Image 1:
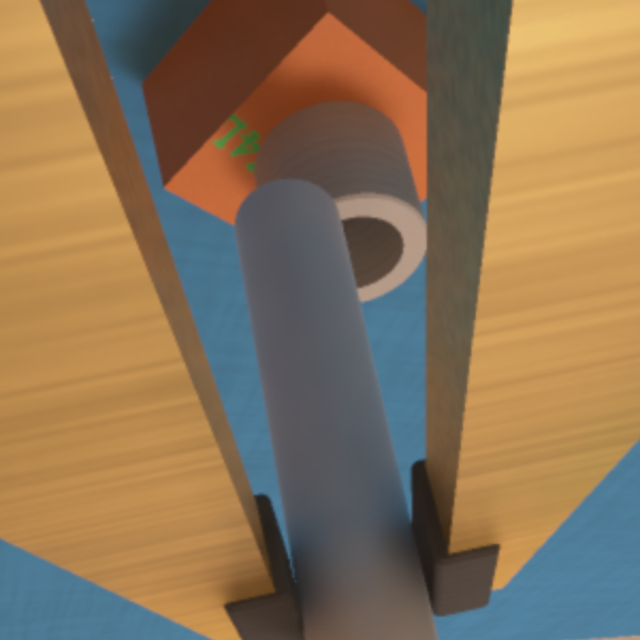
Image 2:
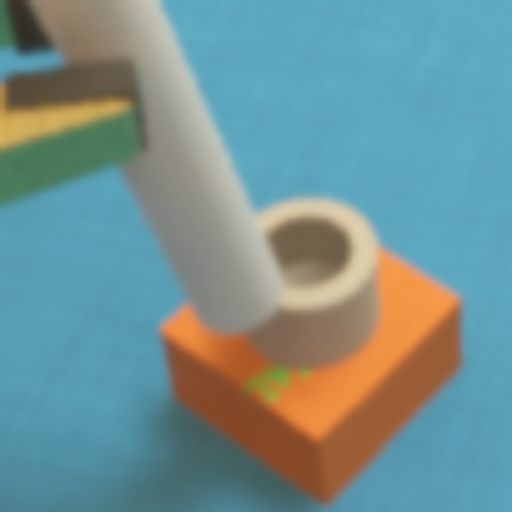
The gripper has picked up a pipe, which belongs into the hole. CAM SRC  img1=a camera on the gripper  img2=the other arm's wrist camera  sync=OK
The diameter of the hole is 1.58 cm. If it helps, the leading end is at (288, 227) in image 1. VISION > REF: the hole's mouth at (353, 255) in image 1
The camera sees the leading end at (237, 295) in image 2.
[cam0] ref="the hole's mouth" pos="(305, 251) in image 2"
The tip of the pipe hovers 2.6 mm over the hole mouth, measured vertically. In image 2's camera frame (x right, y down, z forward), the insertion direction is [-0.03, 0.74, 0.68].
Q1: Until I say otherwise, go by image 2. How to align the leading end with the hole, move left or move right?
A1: right
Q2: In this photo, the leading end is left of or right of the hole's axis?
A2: left
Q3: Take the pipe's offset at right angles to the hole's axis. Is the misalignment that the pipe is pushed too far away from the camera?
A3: No
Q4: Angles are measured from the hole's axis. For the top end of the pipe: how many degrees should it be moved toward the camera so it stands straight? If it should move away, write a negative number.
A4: -2°
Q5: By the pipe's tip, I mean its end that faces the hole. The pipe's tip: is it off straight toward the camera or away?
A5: Away, by 2°.
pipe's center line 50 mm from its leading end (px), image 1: (347, 522)
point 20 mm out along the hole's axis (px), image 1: (382, 370)
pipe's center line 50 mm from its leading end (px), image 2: (138, 89)
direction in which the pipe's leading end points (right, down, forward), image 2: [0.14, 0.67, 0.72]
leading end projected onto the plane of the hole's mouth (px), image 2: (239, 305)
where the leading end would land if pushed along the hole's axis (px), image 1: (284, 211)
